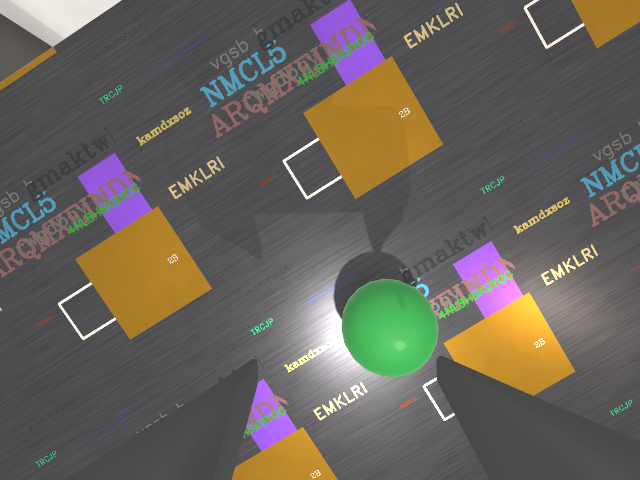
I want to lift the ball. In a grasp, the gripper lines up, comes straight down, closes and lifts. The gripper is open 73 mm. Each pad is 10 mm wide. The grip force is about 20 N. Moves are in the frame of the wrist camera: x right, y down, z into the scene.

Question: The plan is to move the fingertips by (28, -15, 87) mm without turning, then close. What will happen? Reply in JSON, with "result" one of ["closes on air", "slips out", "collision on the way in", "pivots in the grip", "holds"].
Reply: {"result": "holds"}

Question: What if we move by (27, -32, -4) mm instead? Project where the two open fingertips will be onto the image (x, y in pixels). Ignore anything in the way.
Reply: (324, 295) and (509, 292)

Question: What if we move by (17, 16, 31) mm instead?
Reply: (303, 375) and (445, 373)

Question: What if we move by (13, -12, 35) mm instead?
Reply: (296, 318) and (435, 316)

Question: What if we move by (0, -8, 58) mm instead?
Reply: (277, 315) and (399, 313)

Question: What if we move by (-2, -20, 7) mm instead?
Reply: (255, 317) and (424, 315)

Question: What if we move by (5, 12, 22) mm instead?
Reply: (277, 376) and (428, 374)

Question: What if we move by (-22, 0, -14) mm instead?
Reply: (190, 387) and (392, 384)
